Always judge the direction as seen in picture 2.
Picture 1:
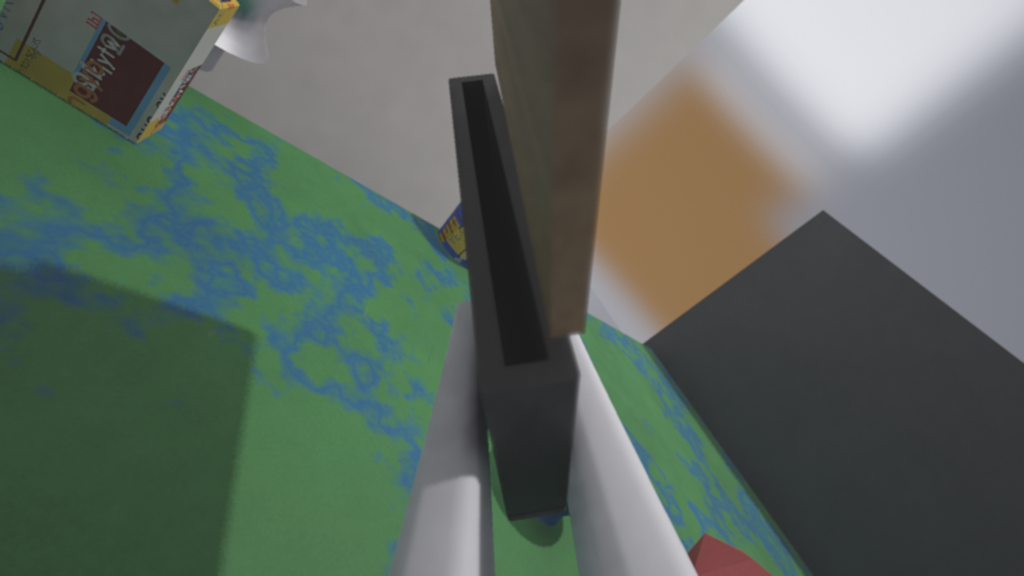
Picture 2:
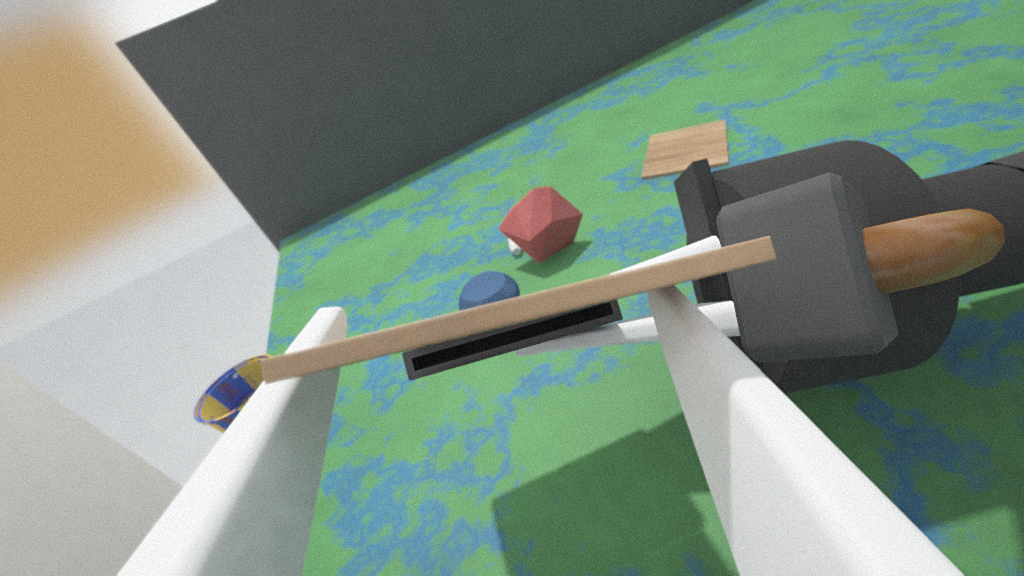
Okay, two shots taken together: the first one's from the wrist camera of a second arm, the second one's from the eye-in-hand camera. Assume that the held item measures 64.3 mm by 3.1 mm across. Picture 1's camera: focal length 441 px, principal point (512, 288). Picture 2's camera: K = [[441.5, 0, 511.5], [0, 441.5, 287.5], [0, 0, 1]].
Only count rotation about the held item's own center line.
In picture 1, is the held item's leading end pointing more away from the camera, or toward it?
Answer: Away
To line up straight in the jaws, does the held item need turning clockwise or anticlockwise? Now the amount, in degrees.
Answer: 9° clockwise
